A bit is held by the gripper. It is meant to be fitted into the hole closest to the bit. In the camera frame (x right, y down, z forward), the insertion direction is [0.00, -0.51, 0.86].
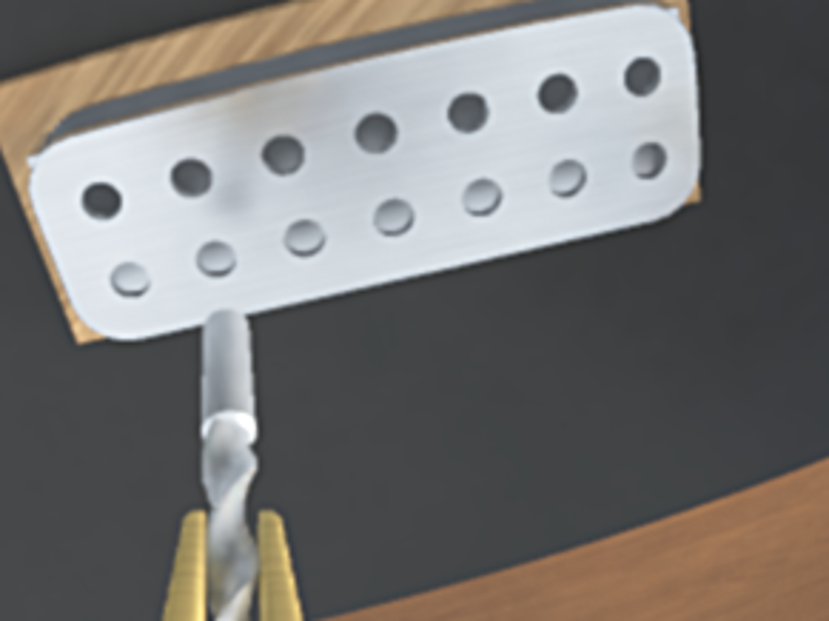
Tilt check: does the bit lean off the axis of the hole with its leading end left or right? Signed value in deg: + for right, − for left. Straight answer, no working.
-1
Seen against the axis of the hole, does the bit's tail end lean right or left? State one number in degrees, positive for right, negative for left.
1
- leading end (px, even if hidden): x=225, y=325
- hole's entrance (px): x=216, y=259
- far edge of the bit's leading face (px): x=225, y=340
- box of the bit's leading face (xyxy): [208, 310, 243, 340]
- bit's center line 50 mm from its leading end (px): x=229, y=469
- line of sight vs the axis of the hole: 27 degrees
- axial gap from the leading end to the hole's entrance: 34.1 mm
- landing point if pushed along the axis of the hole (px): x=226, y=257
